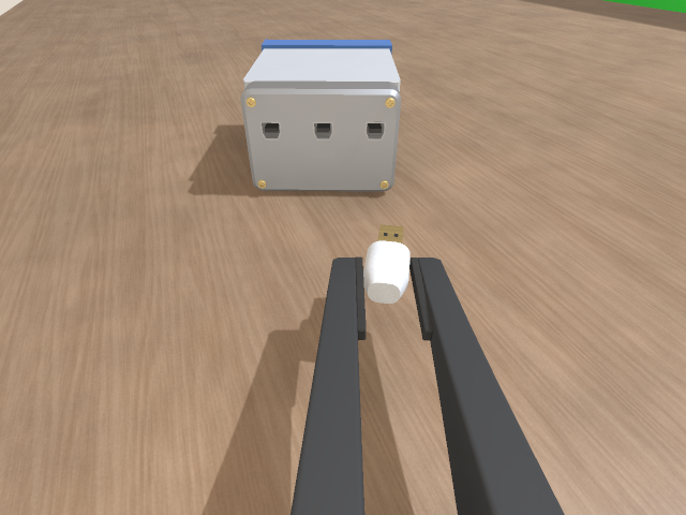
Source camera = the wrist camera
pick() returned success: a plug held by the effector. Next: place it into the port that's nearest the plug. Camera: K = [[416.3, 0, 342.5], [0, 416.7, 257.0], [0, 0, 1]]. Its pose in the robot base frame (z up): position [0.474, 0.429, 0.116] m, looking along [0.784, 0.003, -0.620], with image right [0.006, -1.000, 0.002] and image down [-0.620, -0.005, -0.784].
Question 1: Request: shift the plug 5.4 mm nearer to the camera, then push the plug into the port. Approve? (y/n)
No. Tilt the plug's rear end 9° to the right, pivoting on its tip. Then make that move, and slide it straight in.

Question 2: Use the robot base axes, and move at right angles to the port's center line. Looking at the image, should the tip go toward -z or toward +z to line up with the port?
+z

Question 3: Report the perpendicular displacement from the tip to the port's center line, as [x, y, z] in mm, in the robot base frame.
[0.0, 1.4, 5.3]

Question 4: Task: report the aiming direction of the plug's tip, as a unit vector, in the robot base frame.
[0.99, -0.16, 0.01]

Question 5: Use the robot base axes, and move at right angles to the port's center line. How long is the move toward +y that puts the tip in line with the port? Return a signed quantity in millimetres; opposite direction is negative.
+1.4
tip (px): (391, 233)
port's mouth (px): (375, 131)
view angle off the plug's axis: 35°
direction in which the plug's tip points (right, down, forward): [0.16, -0.62, 0.77]
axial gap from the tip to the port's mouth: 80.4 mm
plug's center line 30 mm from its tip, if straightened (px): (399, 292)
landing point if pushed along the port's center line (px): (377, 141)
